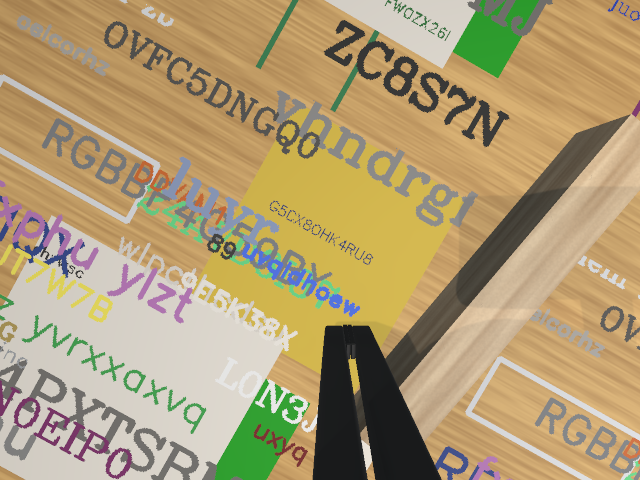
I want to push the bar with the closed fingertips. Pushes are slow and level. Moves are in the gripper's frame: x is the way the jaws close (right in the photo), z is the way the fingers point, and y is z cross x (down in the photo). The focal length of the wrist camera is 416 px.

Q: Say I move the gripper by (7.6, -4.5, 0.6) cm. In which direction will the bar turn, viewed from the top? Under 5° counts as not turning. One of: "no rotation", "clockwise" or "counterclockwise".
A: clockwise

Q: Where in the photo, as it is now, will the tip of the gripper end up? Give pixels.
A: (556, 207)

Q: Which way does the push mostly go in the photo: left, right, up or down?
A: right

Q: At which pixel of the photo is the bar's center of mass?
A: (494, 288)
